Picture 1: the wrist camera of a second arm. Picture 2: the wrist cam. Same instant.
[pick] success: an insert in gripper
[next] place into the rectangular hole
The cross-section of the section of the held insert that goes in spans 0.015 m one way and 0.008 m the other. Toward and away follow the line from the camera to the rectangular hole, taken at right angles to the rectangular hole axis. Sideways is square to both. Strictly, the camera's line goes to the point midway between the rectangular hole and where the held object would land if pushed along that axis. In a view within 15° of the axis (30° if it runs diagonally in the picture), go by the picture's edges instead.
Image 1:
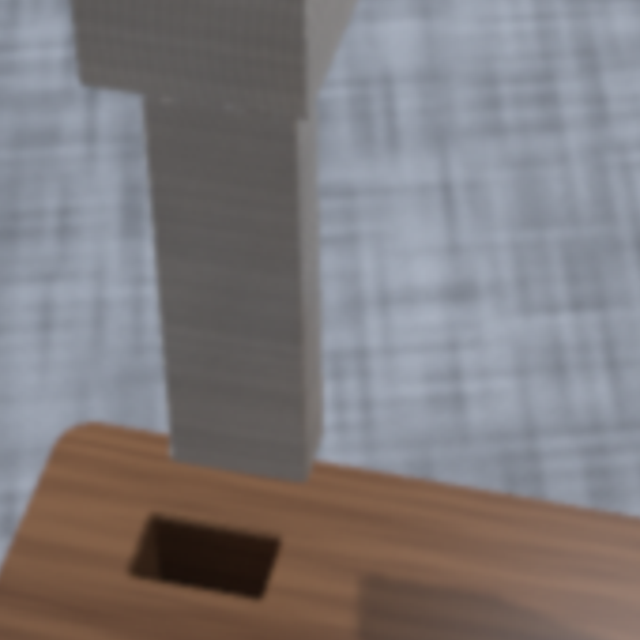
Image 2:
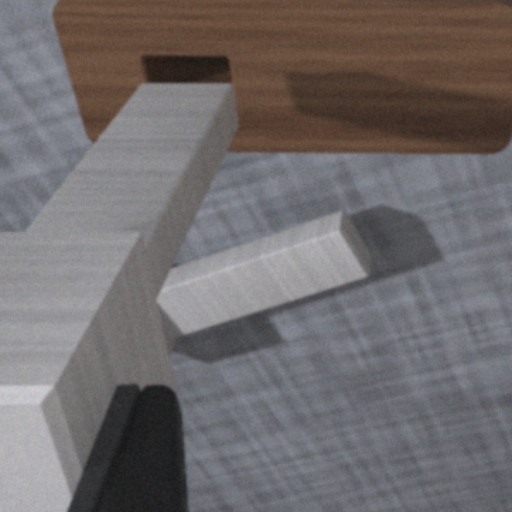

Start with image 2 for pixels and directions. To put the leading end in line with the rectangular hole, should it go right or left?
Left

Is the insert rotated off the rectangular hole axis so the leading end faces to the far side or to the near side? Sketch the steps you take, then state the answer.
Leading end at (191, 104)
50 mm back along its center line: (81, 282)
If it were straight, that would be at (91, 316)
The difference has a component of 27.2 px to the near side
At about 6.02 px/mm, that's 27.2 / 6.02 = 4.5 mm
Its rear end leans asin(4.5 / 50) = 5° that way, so its leading end points to the far side
Final answer: Far side

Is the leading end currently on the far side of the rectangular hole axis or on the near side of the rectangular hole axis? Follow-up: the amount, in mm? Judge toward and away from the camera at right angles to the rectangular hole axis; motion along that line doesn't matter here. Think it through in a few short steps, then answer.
Image 2: leading end at (191, 104), rectangular hole at (189, 77)
Image 1: leading end at (248, 449), rectangular hole at (206, 555)
Let g be the gap along the axis, d the offset away from image 2's camera, and s the offset to the right in image 2
s ≈ 2.2 mm
In image 2 it looks 3.7 mm out along the axis: 0.53 g + 0.85 d - 0.01 s = 3.7
In image 1 it looks 10.5 mm out along the axis: 0.58 g - 0.48 d - 0.66 s = 10.5
Solving: g = 16.0 mm, d = -5.6 mm
Final answer: 5.6 mm to the near side

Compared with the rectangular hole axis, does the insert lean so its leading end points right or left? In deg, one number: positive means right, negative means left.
3

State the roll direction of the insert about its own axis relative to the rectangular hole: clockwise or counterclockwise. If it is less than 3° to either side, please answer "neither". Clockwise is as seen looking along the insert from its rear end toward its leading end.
neither

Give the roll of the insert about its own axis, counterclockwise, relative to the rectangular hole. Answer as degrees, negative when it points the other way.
1
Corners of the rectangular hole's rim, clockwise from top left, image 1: (152, 514), (282, 537), (262, 598), (128, 574)
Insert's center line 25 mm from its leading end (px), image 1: (239, 278)
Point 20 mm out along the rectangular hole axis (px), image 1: (191, 446)
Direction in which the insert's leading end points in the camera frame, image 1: [-0.05, 0.77, 0.64]
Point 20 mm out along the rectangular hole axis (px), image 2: (160, 135)
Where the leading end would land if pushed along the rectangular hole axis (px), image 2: (212, 59)
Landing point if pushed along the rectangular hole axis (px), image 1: (257, 536)

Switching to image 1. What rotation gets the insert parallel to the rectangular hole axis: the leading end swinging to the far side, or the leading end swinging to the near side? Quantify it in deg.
6° to the far side
